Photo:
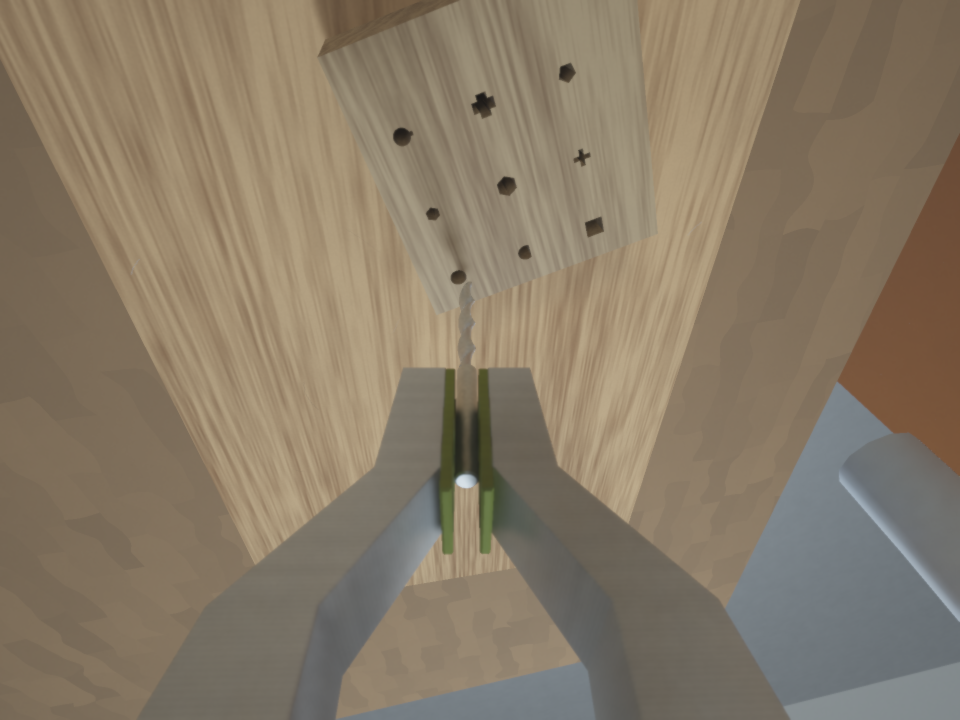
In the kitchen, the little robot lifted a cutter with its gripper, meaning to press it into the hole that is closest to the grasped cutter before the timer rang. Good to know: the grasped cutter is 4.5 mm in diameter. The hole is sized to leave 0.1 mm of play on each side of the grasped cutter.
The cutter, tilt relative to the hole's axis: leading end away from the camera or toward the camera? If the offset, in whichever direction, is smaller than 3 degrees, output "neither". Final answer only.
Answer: Away
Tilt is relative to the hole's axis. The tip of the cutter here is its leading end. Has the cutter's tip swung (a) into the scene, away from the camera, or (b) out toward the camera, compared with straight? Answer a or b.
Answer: a
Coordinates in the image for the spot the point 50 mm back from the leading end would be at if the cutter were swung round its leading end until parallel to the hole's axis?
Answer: (502, 406)
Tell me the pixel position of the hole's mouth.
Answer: (458, 277)
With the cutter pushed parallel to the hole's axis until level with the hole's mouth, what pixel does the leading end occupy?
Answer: (465, 282)
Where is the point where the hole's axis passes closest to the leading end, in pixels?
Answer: (459, 282)
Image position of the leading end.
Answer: (466, 287)
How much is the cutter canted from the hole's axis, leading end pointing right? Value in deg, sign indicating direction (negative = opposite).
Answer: 8.1
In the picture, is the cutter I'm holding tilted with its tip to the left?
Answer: No
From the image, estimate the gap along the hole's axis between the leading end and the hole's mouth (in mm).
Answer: 2.7 mm
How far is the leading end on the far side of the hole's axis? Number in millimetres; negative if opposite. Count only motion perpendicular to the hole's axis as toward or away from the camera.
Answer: 2.3
